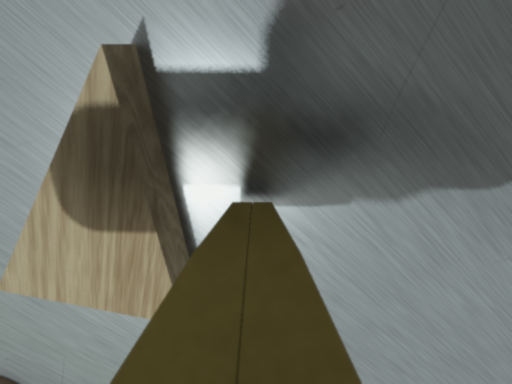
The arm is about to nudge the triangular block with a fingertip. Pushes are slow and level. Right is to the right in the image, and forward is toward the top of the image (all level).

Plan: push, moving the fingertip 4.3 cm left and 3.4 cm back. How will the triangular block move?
It slides, and turns clockwise by about 35° (seen from above).

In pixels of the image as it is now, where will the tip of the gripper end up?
(141, 285)

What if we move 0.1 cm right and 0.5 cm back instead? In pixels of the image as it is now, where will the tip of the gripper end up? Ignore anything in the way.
(255, 223)
